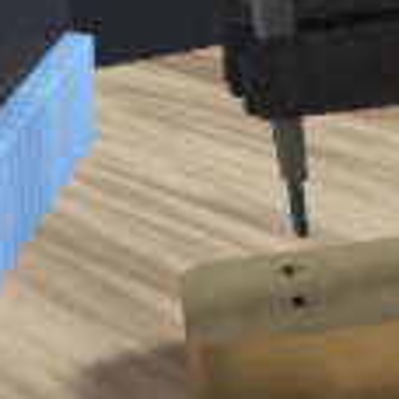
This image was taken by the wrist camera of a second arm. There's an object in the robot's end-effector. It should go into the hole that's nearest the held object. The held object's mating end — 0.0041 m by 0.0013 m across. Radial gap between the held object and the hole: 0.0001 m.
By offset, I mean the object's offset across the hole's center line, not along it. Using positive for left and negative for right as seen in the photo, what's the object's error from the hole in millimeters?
-1 mm
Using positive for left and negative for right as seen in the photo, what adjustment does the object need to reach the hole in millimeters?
+1 mm
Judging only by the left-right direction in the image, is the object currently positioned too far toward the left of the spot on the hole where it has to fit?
No
